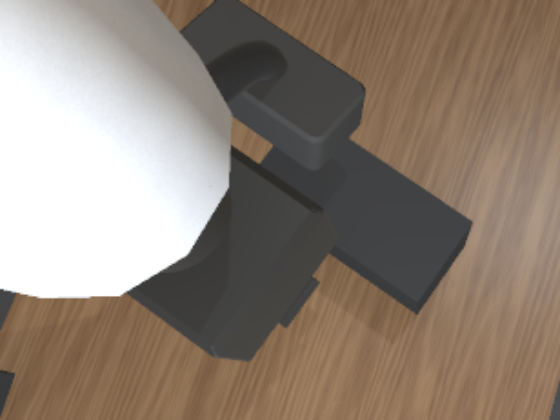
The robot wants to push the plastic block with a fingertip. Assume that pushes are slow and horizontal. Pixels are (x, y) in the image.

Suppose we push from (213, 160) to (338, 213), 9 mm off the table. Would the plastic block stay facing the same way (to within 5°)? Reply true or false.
true
